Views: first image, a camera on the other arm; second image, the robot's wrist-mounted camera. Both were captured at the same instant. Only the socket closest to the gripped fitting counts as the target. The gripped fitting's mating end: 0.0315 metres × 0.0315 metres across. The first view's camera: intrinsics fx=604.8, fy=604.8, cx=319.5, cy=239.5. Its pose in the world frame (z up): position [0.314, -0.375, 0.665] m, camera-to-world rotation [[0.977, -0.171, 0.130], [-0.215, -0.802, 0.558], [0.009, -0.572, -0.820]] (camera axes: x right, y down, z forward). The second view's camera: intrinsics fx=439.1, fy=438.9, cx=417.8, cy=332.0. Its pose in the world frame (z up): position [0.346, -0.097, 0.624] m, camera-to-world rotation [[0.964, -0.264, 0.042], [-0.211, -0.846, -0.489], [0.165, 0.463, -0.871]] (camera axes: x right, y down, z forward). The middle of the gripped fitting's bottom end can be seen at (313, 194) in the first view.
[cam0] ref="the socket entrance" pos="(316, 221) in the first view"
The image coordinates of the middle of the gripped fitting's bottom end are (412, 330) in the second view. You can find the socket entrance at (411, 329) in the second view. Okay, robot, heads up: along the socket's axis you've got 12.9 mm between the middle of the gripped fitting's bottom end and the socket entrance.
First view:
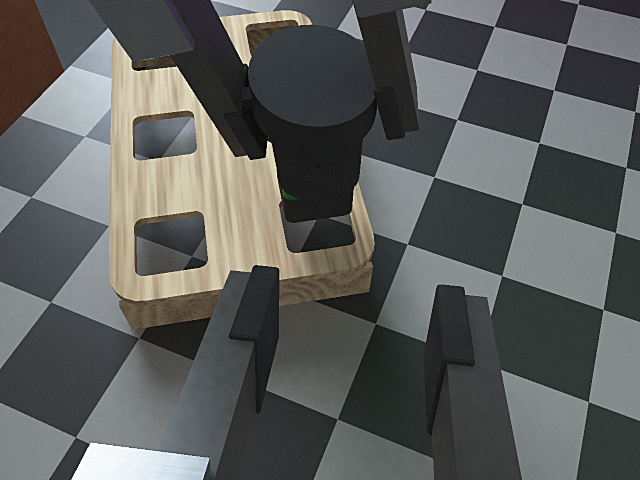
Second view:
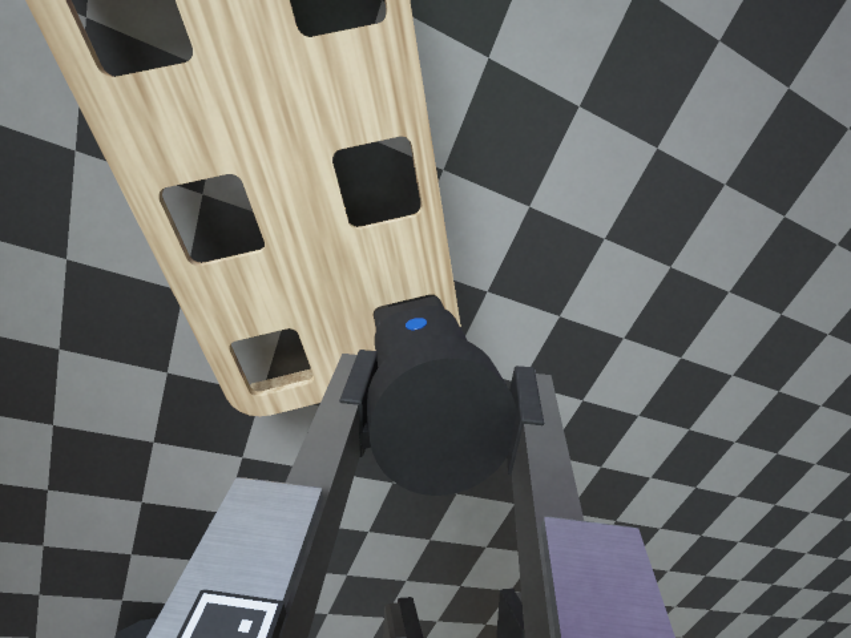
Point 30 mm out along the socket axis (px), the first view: (317, 181)
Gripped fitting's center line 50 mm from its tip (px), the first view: (313, 116)
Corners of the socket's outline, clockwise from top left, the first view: (277, 199), (343, 190), (358, 244), (288, 254)
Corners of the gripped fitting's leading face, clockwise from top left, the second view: (373, 310), (437, 295), (447, 349), (388, 364)
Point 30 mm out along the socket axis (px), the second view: (421, 360)
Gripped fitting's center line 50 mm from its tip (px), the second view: (432, 392)
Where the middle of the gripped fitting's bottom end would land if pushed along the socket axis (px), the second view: (408, 319)
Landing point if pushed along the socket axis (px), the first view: (313, 211)
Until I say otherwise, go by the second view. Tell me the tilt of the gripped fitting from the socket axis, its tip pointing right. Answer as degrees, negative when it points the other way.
0
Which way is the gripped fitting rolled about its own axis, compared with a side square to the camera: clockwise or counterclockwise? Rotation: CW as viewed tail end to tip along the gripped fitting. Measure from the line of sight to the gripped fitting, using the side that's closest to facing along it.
Clockwise
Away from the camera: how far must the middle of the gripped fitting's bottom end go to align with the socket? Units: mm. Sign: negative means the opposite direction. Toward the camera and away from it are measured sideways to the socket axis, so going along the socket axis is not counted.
+6
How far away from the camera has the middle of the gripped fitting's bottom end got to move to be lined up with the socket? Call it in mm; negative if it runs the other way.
+6
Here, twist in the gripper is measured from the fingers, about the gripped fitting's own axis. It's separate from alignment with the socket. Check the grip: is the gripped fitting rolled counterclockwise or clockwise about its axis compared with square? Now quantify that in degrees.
Counterclockwise, 14°
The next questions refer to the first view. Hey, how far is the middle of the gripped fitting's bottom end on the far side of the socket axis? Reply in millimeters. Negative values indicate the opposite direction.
+6
